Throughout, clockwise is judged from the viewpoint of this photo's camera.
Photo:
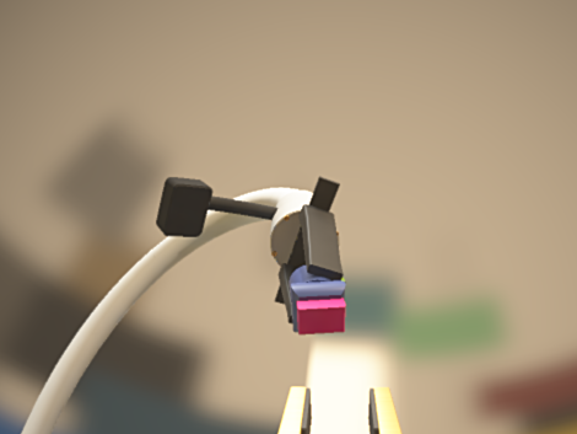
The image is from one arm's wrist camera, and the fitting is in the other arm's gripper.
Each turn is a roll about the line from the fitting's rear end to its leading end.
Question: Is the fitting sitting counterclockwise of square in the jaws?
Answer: yes
